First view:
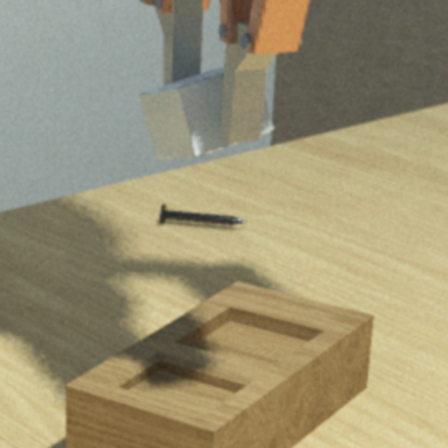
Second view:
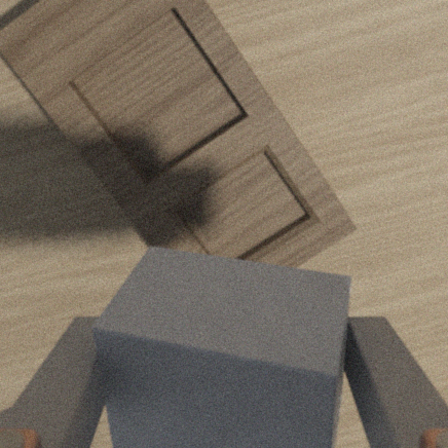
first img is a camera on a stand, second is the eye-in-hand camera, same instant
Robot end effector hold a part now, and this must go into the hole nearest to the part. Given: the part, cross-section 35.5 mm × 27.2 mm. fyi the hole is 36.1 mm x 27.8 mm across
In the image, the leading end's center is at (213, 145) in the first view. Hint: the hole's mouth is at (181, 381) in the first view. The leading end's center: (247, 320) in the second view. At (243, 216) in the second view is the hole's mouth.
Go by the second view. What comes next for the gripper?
Swing the part's rear end 18° to the right and 10° toward the viewer, pivoting on its leading end. Twist it 34° anticlockwise, as seen from its rear end. Move the part 1.2 mm to the right and 10.2 mm away from the viewer. Then guide it straight in.

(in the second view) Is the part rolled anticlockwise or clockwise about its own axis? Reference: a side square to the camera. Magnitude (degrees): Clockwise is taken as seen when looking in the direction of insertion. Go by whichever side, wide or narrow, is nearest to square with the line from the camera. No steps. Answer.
16° anticlockwise
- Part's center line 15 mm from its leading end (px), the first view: (201, 99)
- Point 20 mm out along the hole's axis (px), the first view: (182, 328)
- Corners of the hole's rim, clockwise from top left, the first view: (115, 383), (159, 355), (247, 380), (204, 410)
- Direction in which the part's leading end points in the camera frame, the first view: [0.30, 0.92, 0.26]
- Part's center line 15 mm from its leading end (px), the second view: (223, 384)
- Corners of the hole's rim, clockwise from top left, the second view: (173, 212), (265, 152), (312, 219), (221, 276)
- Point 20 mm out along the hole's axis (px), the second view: (245, 239)
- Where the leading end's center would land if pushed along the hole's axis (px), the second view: (236, 186)
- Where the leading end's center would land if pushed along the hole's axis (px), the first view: (205, 374)

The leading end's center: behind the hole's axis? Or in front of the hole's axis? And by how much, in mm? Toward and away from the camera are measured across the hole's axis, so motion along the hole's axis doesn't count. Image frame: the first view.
6.1 mm behind

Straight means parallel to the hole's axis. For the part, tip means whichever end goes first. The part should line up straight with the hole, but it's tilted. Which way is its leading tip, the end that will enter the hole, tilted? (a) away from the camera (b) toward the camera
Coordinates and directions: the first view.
b

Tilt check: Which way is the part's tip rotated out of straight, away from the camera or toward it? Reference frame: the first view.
The tip is rotated 11° toward the camera.
